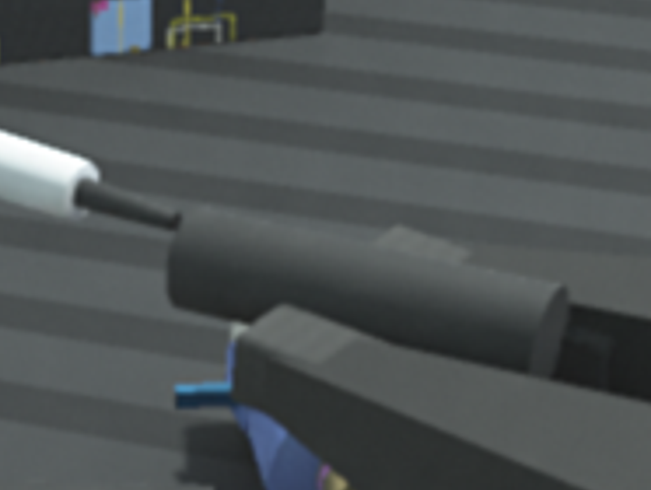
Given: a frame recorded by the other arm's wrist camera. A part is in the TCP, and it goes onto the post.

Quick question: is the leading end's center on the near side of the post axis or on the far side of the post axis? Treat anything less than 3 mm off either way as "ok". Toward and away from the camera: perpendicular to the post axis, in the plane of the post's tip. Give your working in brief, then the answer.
Leading end at [187, 258], post at [176, 222]
Gap along the axis ≈ 1.5 mm
Pushed straight on, it lands at [174, 253]
Its miss has a component of 8.6 px to the far side
Scale that way ≈ 4.78 px/mm
Offset = 8.6 / 4.78 = 1.8 mm
So: ok
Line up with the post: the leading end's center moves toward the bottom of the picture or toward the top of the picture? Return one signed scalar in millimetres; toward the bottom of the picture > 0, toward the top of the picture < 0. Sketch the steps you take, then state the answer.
Leading end at [187, 258], post at [176, 222]
Gap along the axis ≈ 1.5 mm
Pushed straight on, it lands at [174, 253]
Its miss has a component of 30.5 px toward the bottom of the picture
Scale that way ≈ 10.46 px/mm
Offset = 30.5 / 10.46 = 2.9 mm
So: -2.9
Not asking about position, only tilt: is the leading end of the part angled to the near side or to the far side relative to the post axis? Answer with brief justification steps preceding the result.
Leading end at [187, 258]
30 mm back along its center line: [484, 325]
If it were straight, that would be at [469, 350]
The difference has a component of 7.9 px to the far side
At about 3.84 px/mm, that's 7.9 / 3.84 = 2.1 mm
Its rear end leans asin(2.1 / 30) = 4° that way, so its leading end points to the near side
So: near side
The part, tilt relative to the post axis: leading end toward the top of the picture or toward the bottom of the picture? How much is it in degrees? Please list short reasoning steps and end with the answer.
Leading end at [187, 258]
30 mm back along its center line: [484, 325]
If it were straight, that would be at [469, 350]
The difference has a component of 27.8 px toward the top of the picture
At about 11.19 px/mm, that's 27.8 / 11.19 = 2.5 mm
Its rear end leans asin(2.5 / 30) = 5° that way, so its leading end points toward the bottom of the picture
So: down, 5°
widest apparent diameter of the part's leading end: 104 px
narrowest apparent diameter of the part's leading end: 41 px
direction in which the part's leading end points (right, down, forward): [-0.84, -0.27, 0.47]
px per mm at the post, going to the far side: 4.8
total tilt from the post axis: 6°
